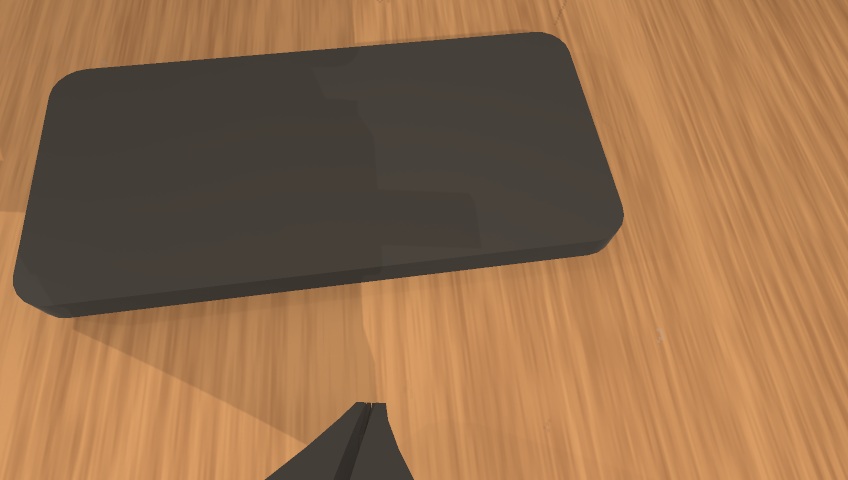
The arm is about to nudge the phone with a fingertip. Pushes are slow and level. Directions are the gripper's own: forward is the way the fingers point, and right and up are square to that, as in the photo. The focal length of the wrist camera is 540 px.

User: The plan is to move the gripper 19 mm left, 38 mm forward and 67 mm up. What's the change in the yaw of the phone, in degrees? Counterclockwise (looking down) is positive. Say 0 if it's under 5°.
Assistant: 0

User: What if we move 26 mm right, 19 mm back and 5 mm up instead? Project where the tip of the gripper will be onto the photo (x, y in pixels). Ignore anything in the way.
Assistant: [507, 462]

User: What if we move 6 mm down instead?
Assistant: [369, 461]
